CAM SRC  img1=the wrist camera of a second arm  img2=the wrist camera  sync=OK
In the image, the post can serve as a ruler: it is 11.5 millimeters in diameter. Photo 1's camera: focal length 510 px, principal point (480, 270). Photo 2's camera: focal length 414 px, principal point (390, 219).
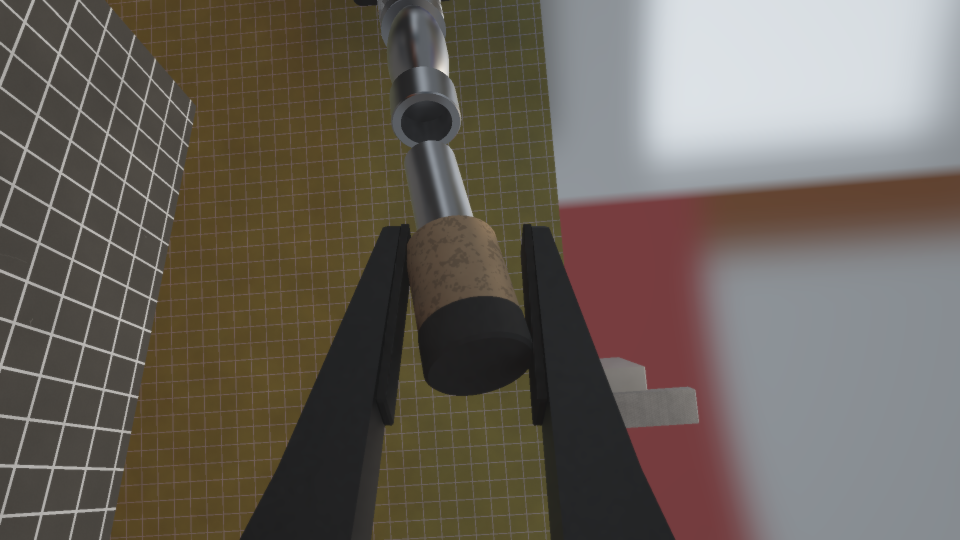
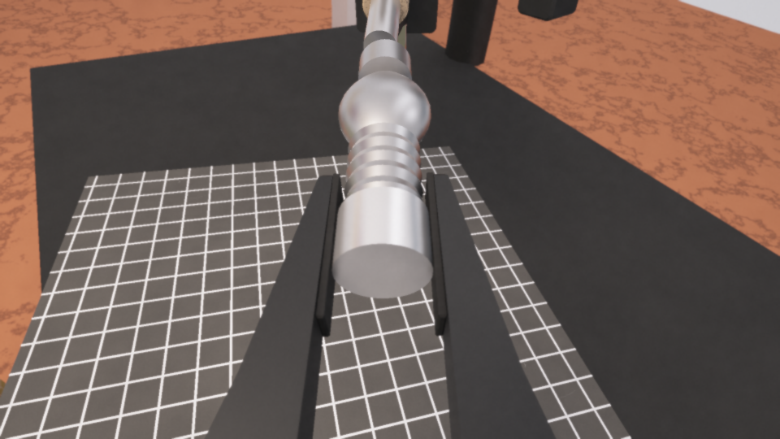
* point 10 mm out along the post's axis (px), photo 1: (423, 137)
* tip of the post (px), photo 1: (429, 162)
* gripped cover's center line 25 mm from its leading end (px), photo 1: (418, 65)
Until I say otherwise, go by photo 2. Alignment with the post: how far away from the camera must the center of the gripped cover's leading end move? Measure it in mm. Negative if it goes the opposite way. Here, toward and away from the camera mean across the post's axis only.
1.5
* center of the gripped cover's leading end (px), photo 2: (385, 63)
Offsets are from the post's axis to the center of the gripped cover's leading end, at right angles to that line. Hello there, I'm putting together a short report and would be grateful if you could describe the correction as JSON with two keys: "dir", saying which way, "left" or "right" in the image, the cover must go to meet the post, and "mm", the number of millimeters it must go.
{"dir": "left", "mm": 2.4}
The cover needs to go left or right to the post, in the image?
Left
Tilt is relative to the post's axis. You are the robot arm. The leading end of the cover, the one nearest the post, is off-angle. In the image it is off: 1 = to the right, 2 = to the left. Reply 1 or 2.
2
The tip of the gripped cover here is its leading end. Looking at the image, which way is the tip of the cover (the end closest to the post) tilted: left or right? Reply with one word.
left
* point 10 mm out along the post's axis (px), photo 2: (377, 63)
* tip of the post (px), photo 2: (380, 46)
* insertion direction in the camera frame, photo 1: [0.21, 0.74, -0.64]
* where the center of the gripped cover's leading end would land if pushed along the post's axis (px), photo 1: (434, 152)
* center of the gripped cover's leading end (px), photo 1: (426, 123)
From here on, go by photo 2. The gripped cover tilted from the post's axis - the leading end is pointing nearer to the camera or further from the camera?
further
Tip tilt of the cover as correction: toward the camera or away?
As correction, the tip should be tilted 4° toward the camera.
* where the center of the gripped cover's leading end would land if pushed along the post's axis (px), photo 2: (387, 43)
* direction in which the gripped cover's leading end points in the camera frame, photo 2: [0.00, -0.77, 0.64]
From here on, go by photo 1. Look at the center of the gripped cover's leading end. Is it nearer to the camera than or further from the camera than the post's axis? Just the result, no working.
nearer
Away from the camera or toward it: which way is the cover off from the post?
toward
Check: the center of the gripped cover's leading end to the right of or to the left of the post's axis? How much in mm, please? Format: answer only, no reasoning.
1.5 mm right
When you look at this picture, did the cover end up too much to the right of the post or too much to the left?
right
